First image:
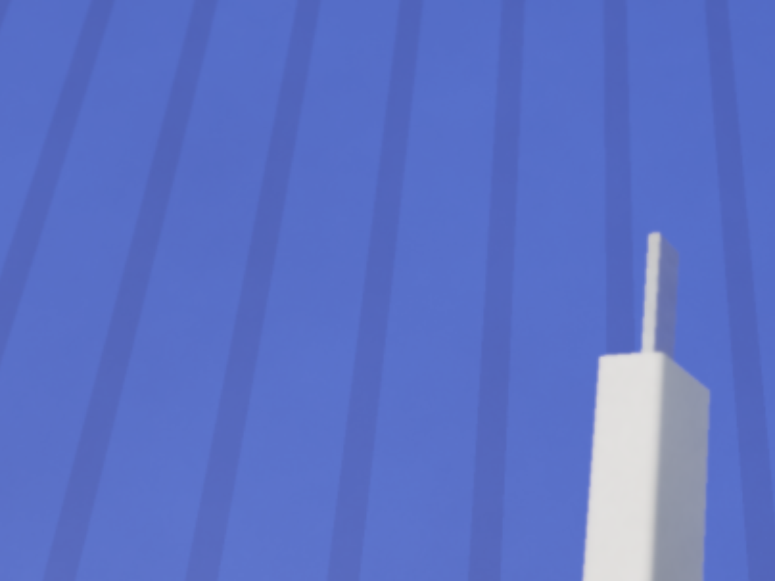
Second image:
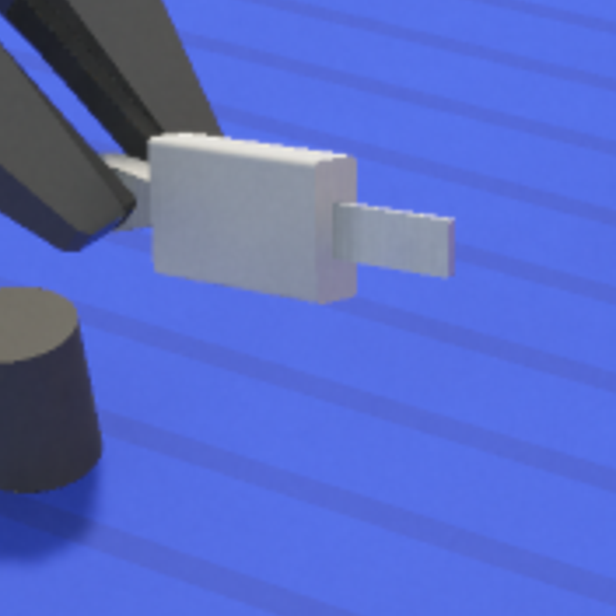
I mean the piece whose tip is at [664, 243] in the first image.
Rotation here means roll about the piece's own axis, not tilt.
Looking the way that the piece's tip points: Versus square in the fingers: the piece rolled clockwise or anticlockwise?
anticlockwise

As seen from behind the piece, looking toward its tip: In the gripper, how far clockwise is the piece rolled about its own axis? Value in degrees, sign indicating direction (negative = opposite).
-19

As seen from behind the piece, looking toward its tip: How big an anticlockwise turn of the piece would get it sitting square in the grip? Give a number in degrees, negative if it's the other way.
-19

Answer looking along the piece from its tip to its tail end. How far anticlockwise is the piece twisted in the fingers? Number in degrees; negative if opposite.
-19
